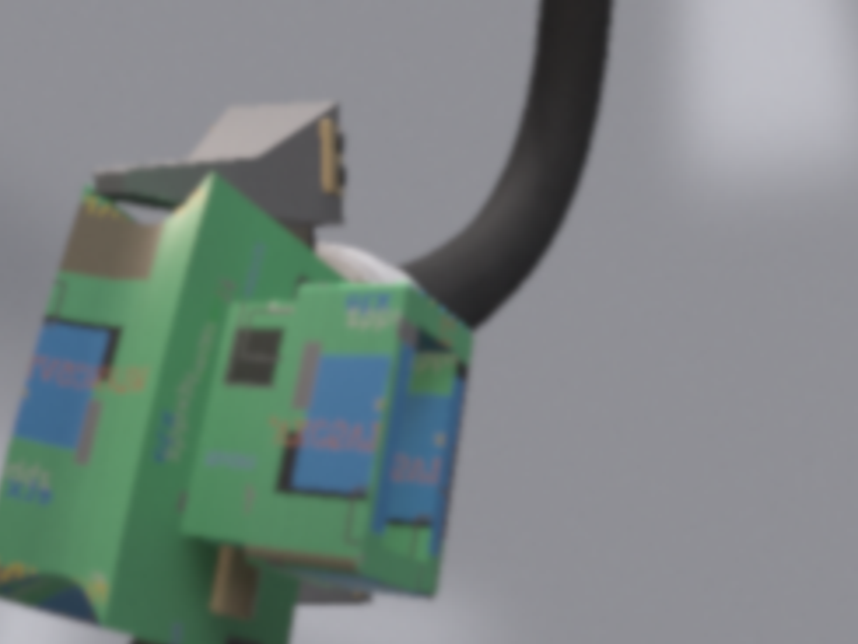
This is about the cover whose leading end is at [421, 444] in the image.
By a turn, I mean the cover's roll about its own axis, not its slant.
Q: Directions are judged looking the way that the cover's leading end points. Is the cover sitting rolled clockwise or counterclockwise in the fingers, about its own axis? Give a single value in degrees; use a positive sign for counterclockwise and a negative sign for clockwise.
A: 25
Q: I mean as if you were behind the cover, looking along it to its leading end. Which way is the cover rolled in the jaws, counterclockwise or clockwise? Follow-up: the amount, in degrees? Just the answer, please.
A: counterclockwise, 25 degrees
